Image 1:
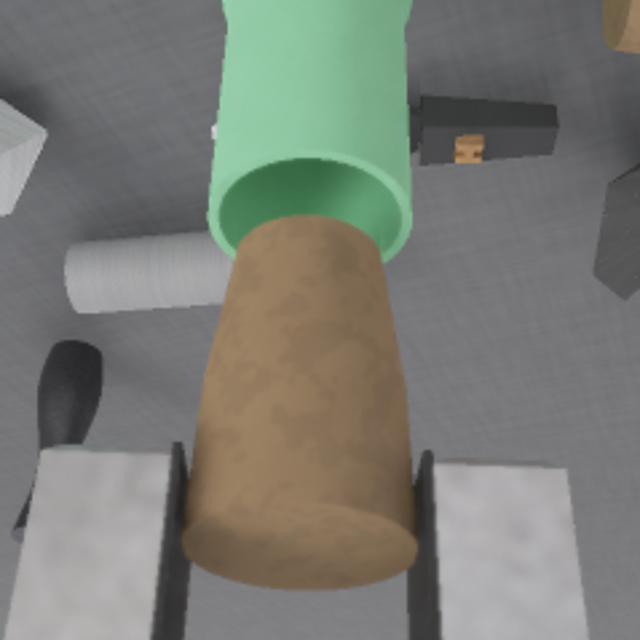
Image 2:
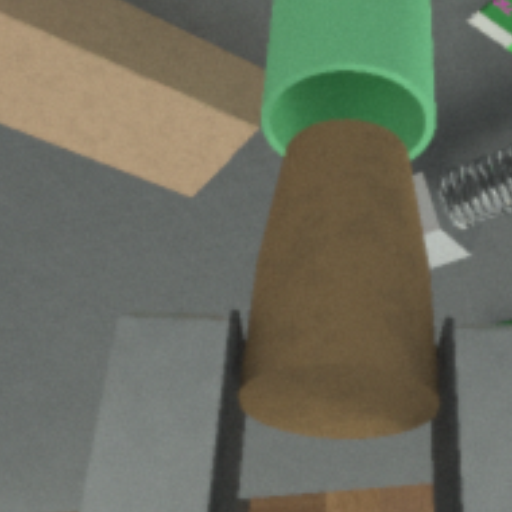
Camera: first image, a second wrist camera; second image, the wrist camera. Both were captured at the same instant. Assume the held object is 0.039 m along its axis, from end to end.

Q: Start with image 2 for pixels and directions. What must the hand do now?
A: It's lined up and straight, so slide it straight in.
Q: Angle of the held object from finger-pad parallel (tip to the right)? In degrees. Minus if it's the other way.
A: 0
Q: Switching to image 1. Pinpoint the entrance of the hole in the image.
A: (309, 222)
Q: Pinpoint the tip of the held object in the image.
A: (308, 263)
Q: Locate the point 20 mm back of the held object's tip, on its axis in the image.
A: (304, 396)
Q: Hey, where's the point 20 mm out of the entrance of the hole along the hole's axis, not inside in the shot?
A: (305, 347)
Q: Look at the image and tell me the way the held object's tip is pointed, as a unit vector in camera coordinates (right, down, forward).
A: [0.04, -0.83, 0.56]
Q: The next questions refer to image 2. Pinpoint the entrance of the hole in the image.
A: (347, 124)
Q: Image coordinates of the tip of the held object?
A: (346, 159)
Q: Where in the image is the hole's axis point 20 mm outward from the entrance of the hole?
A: (344, 231)
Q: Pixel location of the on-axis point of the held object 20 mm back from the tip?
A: (342, 273)
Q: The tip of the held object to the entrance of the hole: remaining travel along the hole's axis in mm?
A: 6.9 mm
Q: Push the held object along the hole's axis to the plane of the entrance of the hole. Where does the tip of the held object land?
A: (347, 124)
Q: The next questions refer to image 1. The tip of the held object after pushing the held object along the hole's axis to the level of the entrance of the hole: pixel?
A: (309, 222)
